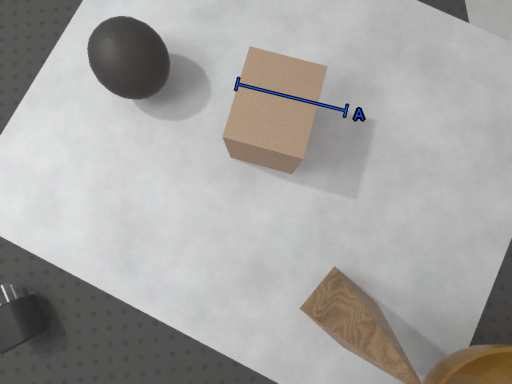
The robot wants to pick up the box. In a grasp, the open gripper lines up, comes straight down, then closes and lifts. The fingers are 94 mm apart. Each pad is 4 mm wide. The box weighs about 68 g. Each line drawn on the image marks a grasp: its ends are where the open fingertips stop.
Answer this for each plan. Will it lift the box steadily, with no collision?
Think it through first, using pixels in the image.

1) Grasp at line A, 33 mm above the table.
Open fingertips: (237, 84) and (345, 110)
Way in: clear.
The fingers overlap it by 31 mm from their tips.
Width at the pads: 60 mm
Once gripped, the pads press on it about 5° from head-on.
Weight: about 68 g
Center of mass: (273, 117), 21 mm horizontally from the middle of where it's gripped
The pads can hold that.
Answer: Yes
